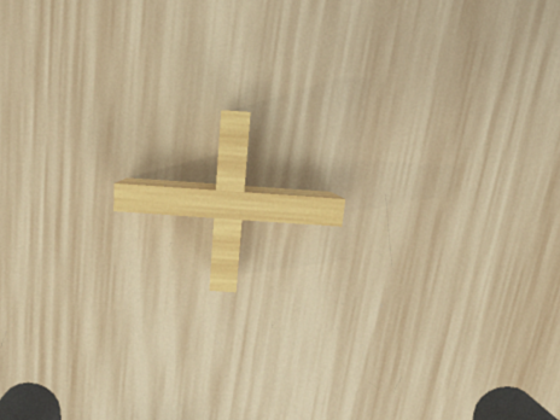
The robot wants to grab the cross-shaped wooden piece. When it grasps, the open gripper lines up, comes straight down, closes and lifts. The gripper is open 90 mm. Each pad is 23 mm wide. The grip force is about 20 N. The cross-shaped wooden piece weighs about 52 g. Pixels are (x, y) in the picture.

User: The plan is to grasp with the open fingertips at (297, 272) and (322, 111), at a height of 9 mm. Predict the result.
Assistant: It's held firmly, and lifts cleanly.
